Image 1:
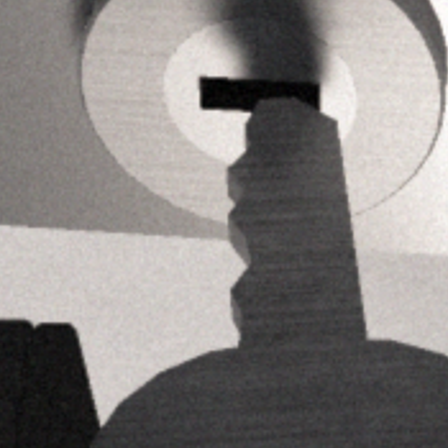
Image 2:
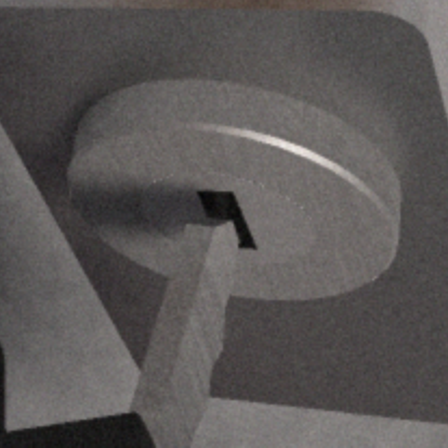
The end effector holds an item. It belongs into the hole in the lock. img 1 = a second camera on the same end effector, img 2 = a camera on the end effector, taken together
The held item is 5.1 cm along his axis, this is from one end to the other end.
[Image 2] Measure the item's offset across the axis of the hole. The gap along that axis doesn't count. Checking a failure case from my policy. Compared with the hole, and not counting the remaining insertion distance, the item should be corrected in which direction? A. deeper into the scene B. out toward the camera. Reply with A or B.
A
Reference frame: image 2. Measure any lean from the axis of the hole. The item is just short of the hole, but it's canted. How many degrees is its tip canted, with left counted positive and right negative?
-6°
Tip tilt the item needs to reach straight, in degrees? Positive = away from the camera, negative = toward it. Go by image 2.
-8°
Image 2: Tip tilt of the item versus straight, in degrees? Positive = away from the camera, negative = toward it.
+8°
